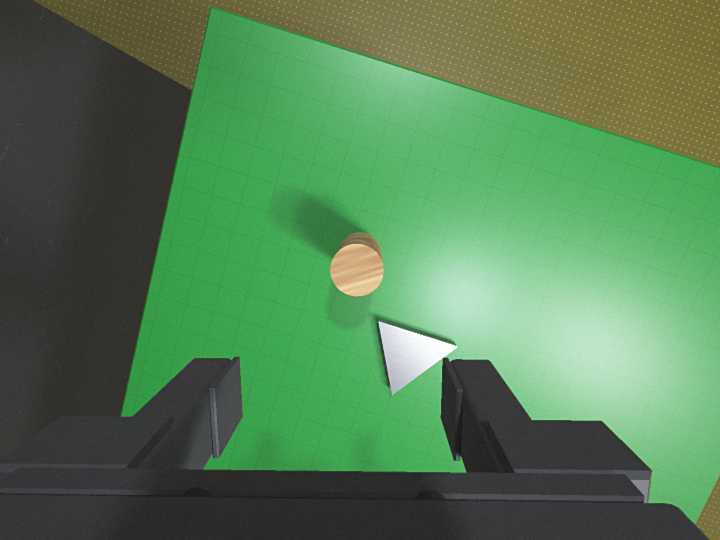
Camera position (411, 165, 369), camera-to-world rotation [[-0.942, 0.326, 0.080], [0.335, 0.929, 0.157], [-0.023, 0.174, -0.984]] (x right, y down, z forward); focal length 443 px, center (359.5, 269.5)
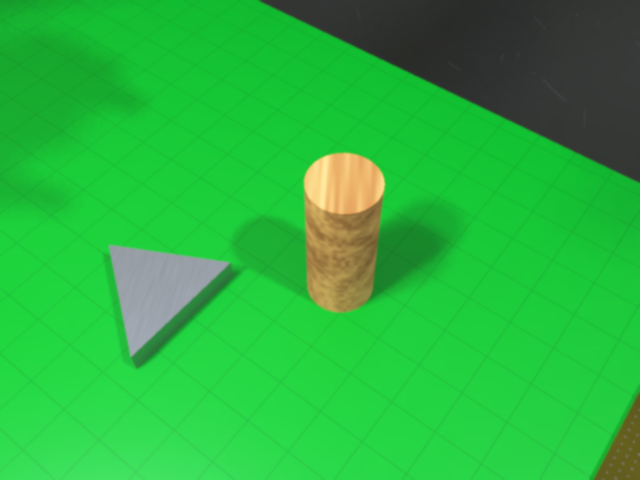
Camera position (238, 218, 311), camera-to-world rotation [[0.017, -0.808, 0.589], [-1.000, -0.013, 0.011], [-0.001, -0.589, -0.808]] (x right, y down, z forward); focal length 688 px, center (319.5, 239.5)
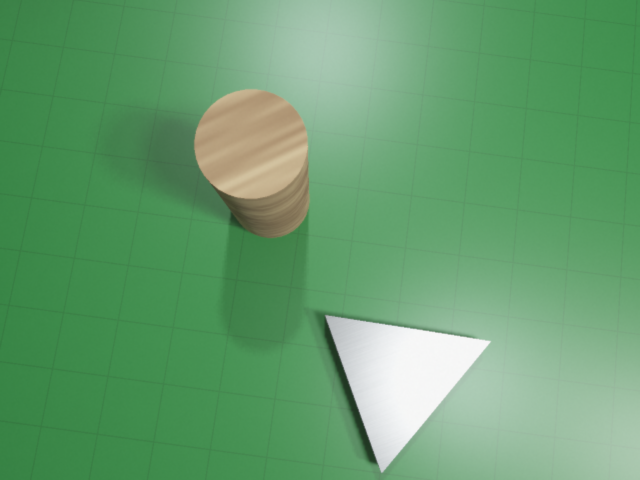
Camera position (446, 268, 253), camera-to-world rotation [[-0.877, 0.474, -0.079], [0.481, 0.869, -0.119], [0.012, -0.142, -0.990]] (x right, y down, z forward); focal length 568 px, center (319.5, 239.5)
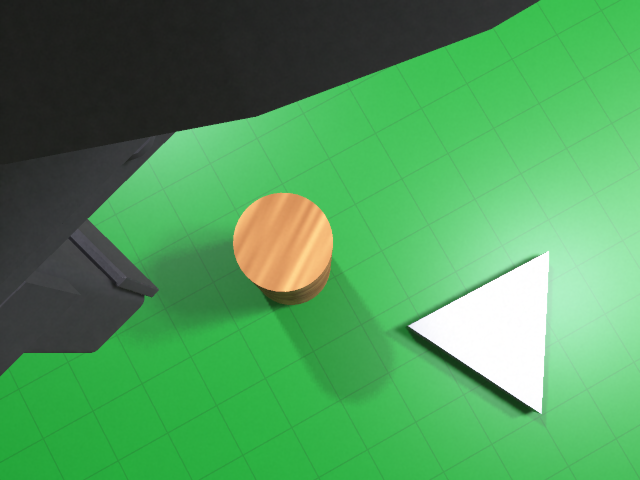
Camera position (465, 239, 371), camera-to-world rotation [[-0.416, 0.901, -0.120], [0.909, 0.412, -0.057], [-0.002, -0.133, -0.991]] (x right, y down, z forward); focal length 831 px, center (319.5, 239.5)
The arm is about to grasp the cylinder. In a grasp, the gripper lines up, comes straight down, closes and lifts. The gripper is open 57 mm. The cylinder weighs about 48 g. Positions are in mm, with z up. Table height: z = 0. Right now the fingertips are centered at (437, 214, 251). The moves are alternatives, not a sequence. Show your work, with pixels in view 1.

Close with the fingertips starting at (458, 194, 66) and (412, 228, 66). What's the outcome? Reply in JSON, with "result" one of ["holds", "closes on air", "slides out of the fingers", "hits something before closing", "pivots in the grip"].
Open fingertips: (320, 254) and (399, 277)
Their height above the table: 66 mm
Way in: clear.
The fingers overlap it by 16 mm from their tips.
Width at the pads: 34 mm
Once gripped, the pads press on it head-on.
Weight: about 48 g
Center of mass: (358, 260), 1 mm horizontally from the middle of where it's gripped
The pads can hold that.
Answer: {"result": "holds"}

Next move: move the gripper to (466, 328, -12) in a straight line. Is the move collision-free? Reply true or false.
Path of the gripper's tip: (340, 387) to (372, 381)
Height above the table: 251 mm to -12 mm
After 261 mm, a finger hits the triangular steel block at (418, 375).
Answer: false

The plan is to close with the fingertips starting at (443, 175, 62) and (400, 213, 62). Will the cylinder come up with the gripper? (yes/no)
Open fingertips: (331, 220) and (407, 250)
Their height above the table: 62 mm
Way in: clear.
The fingers overlap it by 21 mm from their tips.
They meet a corner or a slope.
That's too steep for friction to hold.
Answer: no
